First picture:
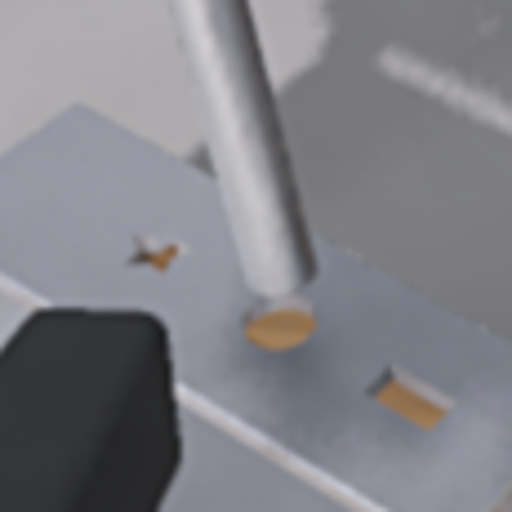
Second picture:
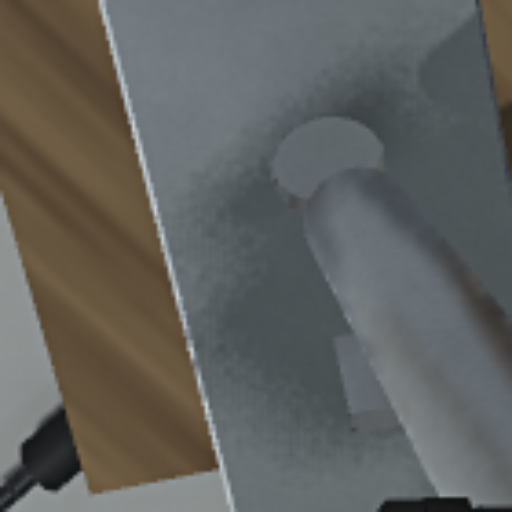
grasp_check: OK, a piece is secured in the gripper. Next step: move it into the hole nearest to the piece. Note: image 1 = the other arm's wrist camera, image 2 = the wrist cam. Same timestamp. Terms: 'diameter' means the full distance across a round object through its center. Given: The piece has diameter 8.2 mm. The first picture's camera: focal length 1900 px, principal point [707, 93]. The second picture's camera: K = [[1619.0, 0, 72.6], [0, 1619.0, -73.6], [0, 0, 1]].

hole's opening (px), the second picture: [329, 168]
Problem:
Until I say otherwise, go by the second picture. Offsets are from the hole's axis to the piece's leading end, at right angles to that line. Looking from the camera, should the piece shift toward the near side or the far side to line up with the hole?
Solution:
Near side
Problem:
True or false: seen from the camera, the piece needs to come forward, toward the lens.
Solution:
True
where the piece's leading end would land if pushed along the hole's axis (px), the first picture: [290, 318]
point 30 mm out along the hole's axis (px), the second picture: [403, 407]
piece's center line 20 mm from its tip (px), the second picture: [420, 313]
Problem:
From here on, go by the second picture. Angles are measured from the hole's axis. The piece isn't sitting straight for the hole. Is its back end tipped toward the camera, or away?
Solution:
Toward
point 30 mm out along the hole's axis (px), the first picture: [251, 133]
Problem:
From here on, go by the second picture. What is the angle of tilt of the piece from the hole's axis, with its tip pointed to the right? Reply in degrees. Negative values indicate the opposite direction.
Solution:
-5
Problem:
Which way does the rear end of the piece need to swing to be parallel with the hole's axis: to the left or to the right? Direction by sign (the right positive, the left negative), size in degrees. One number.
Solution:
-5
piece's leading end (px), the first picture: [284, 277]
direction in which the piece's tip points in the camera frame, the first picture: [0.11, 0.86, 0.50]
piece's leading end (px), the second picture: [359, 220]
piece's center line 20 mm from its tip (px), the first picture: [244, 131]
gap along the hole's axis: 7.1 mm
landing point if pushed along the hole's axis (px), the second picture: [343, 173]
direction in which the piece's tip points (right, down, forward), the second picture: [-0.01, -0.11, 0.99]
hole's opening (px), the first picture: [279, 321]
